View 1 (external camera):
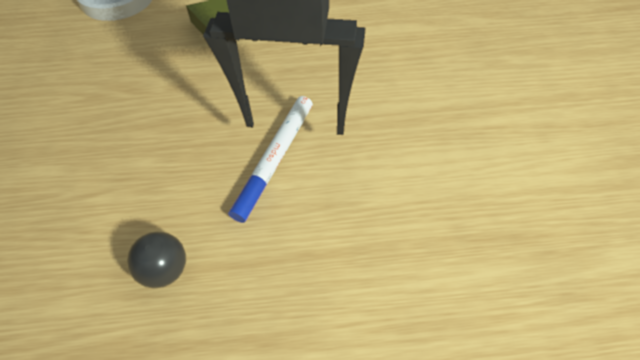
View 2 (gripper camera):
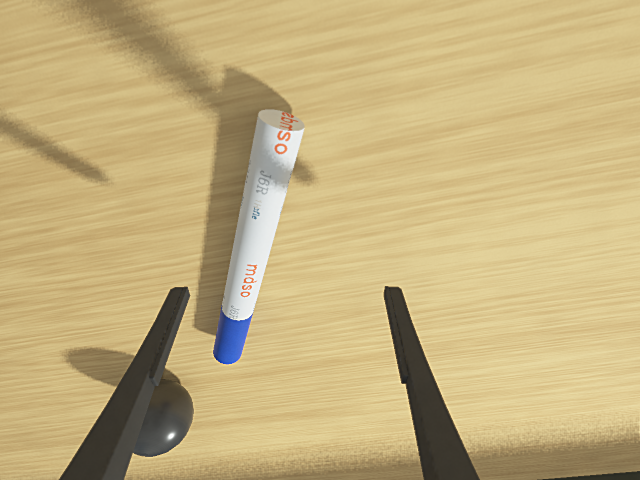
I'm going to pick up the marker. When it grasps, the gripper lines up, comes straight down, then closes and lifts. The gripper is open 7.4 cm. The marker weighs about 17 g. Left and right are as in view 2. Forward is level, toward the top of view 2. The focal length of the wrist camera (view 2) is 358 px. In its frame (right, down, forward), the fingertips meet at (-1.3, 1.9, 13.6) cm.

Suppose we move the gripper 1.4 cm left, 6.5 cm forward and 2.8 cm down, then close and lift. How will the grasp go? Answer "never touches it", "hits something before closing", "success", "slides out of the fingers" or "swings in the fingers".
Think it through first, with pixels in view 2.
Open fingertips: (121, 90) and (349, 91)
Their height above the table: 0.6 cm
Way in: clear.
Between the pads: nothing. They close 0.4 cm to the side of it.
Answer: never touches it

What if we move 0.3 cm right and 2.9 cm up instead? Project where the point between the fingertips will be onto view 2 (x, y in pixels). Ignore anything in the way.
(290, 359)

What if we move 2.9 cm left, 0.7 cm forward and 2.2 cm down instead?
(218, 240)

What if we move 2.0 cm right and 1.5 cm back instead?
(338, 315)

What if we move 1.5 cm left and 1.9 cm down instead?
(253, 258)
